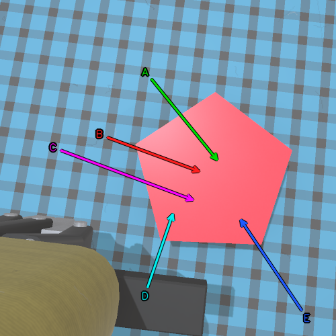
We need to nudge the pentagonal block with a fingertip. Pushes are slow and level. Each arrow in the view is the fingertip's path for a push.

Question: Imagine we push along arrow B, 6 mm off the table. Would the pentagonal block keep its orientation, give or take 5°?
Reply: Yes.
